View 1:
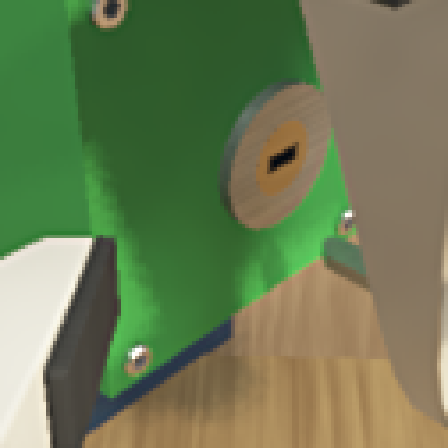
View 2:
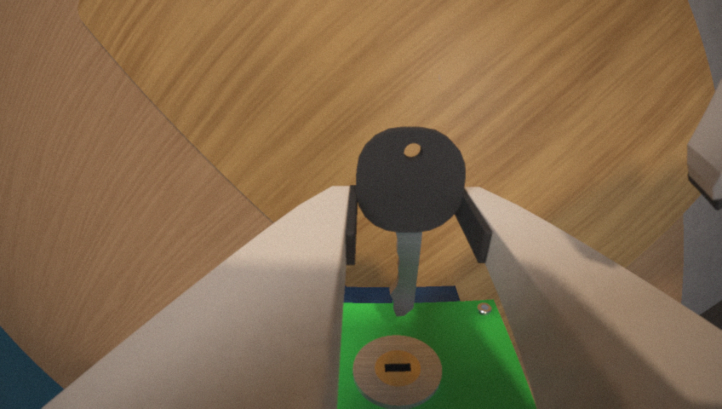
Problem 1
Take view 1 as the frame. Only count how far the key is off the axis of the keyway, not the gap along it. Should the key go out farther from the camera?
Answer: No
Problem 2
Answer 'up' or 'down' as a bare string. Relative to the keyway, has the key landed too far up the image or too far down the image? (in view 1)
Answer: down
